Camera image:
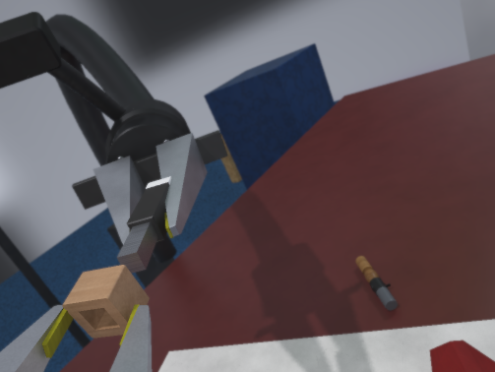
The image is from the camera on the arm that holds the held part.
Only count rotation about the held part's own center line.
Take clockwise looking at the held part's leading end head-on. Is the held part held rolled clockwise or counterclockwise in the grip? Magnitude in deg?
clockwise, 20°
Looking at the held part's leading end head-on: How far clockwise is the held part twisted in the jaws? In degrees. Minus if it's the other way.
20
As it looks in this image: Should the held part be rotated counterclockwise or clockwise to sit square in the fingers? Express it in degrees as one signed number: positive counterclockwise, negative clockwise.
-20
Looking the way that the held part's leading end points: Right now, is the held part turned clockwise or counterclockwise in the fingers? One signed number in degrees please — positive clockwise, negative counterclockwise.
-20
